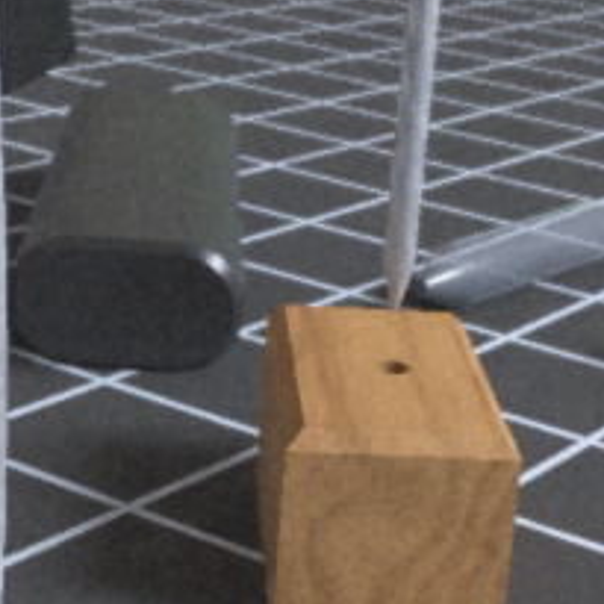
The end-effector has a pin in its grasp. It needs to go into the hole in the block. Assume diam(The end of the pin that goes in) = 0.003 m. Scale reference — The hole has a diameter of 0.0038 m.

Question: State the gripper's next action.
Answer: It's lined up and straight, so guide it straight in.
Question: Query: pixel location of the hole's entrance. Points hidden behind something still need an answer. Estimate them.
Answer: (391, 367)
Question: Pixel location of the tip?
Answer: (394, 311)
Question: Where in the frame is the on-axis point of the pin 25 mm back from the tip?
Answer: (418, 53)
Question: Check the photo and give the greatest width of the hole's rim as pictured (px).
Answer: 39 px
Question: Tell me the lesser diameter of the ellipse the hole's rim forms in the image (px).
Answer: 13 px
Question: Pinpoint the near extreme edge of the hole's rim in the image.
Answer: (390, 373)
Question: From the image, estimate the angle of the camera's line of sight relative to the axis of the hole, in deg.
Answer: 71°
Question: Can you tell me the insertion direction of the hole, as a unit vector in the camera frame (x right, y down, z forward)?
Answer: [-0.09, 0.94, 0.34]
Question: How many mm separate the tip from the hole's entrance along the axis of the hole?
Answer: 5.7 mm
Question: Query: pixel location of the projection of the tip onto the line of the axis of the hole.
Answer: (396, 311)
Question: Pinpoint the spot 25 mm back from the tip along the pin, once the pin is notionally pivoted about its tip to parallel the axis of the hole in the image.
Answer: (418, 53)
